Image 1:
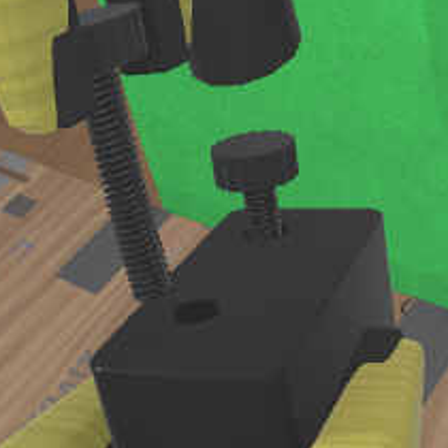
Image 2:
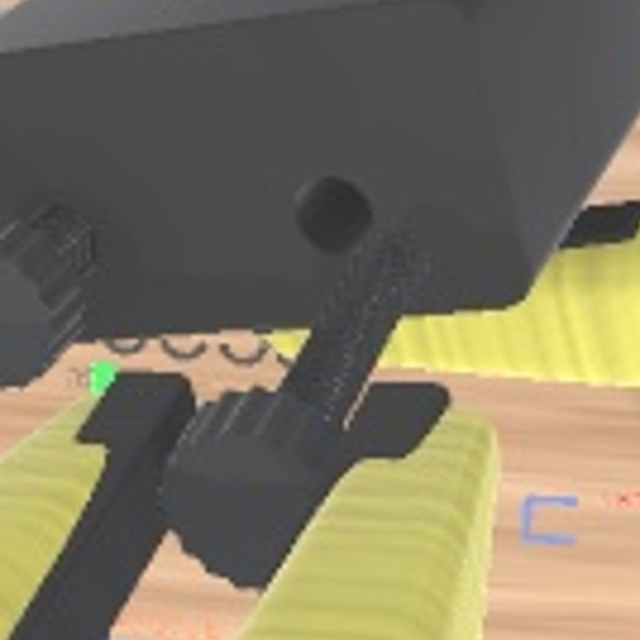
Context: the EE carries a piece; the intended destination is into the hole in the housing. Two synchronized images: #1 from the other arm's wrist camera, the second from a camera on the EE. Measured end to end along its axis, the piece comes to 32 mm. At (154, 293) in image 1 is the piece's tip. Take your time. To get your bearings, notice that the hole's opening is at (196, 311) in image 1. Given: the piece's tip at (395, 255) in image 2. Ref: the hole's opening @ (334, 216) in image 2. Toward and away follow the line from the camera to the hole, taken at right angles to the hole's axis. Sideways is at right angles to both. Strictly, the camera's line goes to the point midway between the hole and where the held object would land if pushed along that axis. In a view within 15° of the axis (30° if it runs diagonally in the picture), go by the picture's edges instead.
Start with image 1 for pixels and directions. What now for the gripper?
Tilt the piece's back end 4° right, pivoting on its tip. Shift the piece 4.5 mm right and 5.4 mm away from the camera. Then slide it straight in.
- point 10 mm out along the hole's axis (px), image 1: (181, 234)
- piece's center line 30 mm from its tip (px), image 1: (87, 32)
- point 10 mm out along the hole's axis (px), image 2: (284, 276)
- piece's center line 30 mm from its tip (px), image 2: (259, 500)
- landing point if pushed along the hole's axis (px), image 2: (421, 221)
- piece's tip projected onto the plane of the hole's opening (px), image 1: (164, 338)
